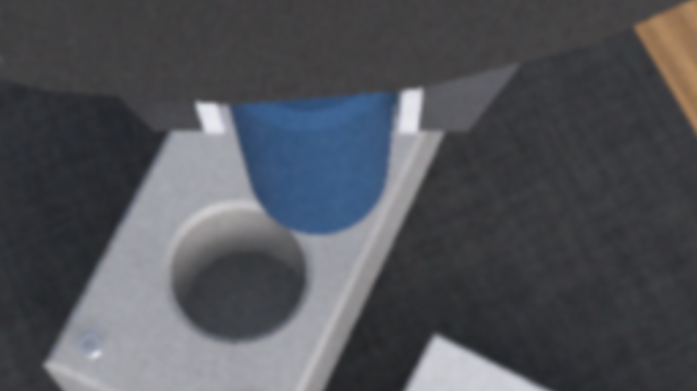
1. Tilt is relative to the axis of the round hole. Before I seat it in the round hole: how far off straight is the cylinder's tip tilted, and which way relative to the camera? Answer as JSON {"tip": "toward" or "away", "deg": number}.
{"tip": "away", "deg": 7}
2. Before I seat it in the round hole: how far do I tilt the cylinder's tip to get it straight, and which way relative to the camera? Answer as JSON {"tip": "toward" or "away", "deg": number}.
{"tip": "toward", "deg": 7}
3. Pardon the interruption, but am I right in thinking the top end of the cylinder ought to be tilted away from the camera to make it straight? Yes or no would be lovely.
Yes
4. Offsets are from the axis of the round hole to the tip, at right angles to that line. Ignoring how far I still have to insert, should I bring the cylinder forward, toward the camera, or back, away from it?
I should bring it back.
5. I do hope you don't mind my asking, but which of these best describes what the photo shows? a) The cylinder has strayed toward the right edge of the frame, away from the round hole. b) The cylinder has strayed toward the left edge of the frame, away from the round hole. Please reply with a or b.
a
